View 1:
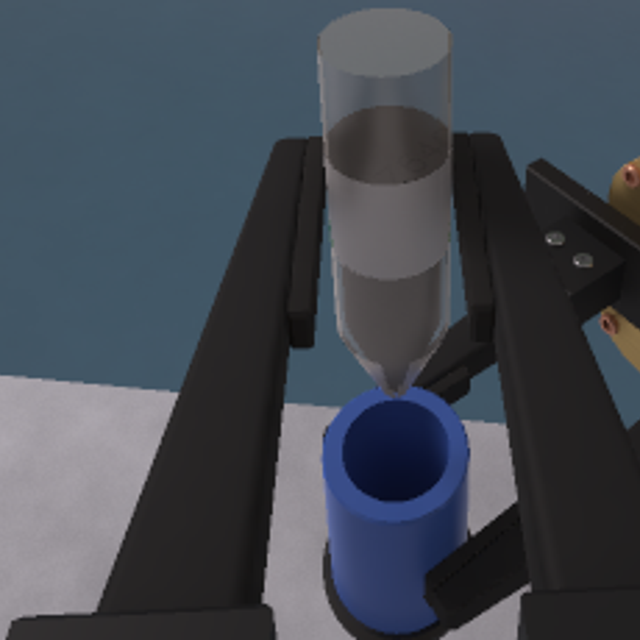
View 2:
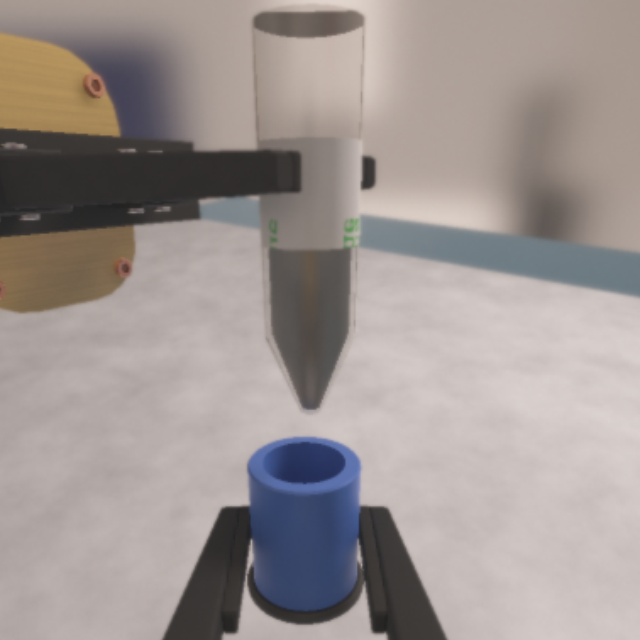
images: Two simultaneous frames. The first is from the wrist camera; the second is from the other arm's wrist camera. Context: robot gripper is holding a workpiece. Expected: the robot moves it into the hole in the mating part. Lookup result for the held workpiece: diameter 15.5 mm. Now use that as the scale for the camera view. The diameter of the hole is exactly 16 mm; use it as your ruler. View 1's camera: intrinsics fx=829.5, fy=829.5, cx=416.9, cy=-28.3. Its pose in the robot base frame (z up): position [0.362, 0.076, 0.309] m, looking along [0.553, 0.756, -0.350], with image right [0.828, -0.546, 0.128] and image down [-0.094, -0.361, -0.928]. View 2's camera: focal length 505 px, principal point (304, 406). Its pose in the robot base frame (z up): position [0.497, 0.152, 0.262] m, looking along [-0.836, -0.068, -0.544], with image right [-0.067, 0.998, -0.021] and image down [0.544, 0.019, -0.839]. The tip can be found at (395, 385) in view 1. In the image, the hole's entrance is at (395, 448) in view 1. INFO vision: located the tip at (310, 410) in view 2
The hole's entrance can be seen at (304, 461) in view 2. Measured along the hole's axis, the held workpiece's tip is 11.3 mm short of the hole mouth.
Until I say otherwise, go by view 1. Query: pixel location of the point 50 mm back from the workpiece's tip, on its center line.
(386, 96)
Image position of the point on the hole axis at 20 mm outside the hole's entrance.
(392, 353)
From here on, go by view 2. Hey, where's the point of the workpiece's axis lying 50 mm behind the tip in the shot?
(308, 88)
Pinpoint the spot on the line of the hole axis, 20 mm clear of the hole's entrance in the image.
(302, 362)
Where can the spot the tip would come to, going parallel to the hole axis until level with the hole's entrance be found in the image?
(311, 464)
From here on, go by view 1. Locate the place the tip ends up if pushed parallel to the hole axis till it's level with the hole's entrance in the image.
(396, 437)
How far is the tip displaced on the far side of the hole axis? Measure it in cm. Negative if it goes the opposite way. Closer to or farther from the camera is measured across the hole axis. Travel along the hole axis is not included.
0.2
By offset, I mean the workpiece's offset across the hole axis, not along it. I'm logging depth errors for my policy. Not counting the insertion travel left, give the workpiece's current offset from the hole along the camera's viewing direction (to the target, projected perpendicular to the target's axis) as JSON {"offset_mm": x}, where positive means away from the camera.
{"offset_mm": 2}
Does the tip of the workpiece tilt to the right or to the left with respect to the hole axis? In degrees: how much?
0.0°
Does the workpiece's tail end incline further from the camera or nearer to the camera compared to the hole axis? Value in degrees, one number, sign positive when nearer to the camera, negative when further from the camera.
0.0
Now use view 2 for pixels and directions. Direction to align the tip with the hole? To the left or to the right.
left
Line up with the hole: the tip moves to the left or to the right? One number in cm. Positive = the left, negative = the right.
0.1
